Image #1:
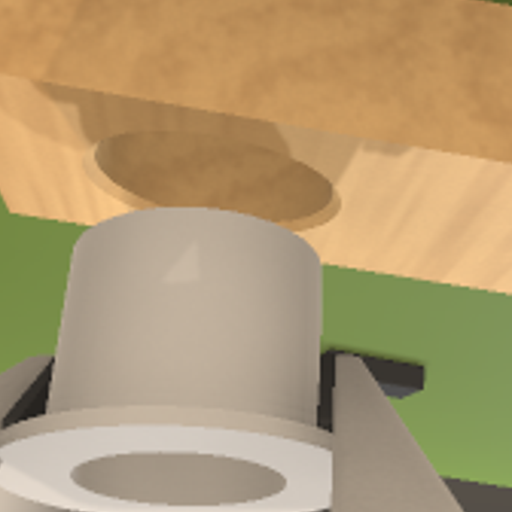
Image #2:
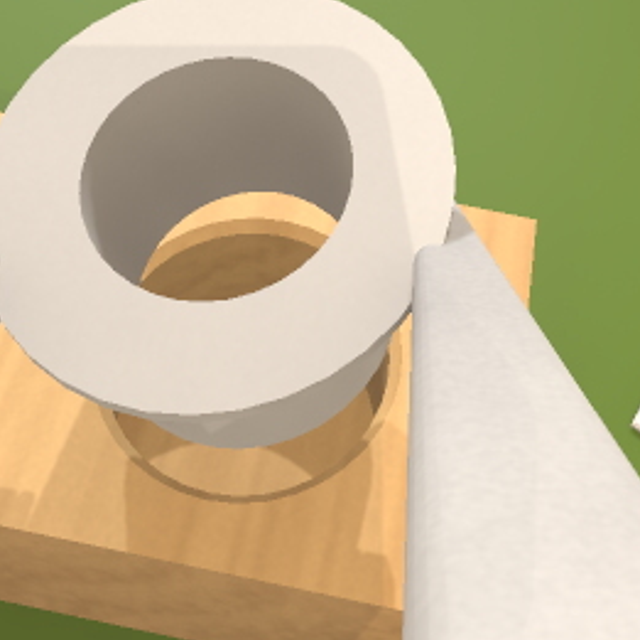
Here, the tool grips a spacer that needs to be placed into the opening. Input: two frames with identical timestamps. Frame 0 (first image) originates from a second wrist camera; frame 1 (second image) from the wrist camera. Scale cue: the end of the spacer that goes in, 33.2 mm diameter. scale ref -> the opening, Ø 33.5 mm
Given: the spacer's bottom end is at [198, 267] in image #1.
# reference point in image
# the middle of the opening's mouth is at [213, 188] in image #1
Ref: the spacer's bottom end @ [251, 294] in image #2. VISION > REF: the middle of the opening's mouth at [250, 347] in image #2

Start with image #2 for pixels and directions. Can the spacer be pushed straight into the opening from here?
No. Tilt the spacer's back end 7° to the right and 8° further from the camera, pivoting on its leading end. Then push it straight in.
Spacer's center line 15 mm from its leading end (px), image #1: [189, 374]
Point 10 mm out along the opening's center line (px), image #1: [200, 256]
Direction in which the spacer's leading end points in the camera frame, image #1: [0.00, -0.85, 0.53]
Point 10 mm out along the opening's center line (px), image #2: [252, 301]
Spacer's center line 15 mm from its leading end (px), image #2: [234, 234]
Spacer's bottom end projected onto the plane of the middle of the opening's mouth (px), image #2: [249, 348]
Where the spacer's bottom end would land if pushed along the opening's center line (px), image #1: [213, 188]
